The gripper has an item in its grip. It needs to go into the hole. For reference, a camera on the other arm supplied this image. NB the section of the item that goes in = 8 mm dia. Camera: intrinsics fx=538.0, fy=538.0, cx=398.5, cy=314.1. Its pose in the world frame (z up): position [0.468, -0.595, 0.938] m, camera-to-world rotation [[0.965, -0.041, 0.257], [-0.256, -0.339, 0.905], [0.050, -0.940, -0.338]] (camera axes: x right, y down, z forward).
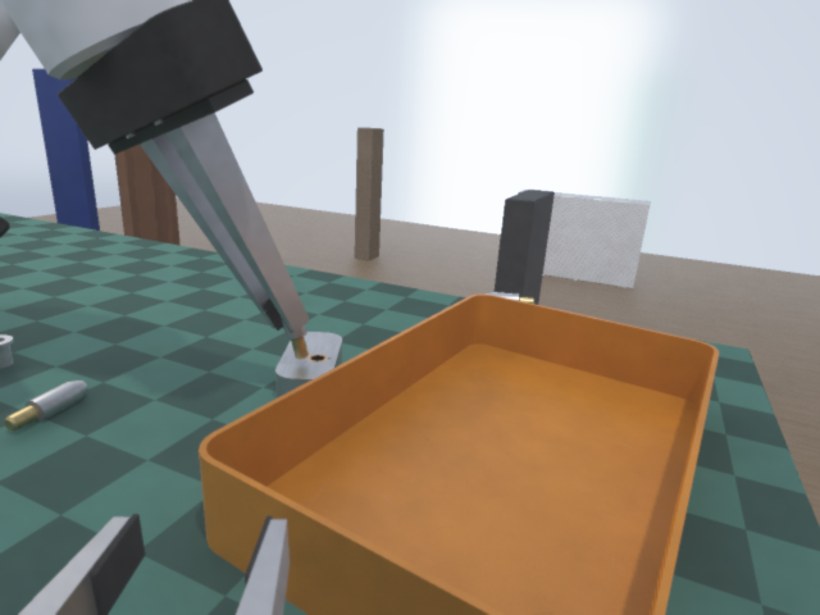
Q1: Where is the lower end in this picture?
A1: x=302, y=357
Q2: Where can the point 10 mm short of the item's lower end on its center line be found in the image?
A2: x=298, y=341
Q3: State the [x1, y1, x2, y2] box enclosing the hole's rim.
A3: [310, 355, 324, 361]
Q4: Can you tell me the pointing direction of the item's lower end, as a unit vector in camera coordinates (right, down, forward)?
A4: [0.19, 0.94, 0.28]
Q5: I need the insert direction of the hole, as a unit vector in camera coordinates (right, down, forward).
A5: [-0.05, 0.94, 0.34]
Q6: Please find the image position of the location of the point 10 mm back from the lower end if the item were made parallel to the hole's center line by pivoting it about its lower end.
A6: x=302, y=342
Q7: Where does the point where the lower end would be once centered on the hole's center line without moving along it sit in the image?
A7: x=317, y=352
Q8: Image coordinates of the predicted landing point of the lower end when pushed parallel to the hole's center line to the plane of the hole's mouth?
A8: x=302, y=363
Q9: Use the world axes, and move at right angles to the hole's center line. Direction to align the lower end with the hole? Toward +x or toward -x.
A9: +x
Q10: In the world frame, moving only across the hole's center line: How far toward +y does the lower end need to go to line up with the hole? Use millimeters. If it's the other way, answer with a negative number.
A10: 5.8
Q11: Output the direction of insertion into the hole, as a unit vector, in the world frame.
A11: [0.00, 0.00, -1.00]
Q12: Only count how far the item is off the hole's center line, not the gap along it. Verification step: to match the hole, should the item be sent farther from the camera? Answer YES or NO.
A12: YES
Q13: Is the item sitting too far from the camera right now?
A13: No
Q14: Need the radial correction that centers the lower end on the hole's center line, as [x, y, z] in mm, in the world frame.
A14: [9.6, 5.8, 0.0]
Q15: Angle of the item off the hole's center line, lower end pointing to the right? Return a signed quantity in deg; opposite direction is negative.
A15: 13
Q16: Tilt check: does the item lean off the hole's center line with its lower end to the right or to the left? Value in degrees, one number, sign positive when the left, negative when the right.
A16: -13
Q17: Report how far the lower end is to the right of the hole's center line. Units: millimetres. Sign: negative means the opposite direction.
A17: -9.0
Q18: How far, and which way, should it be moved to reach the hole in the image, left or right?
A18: 9.0 mm right
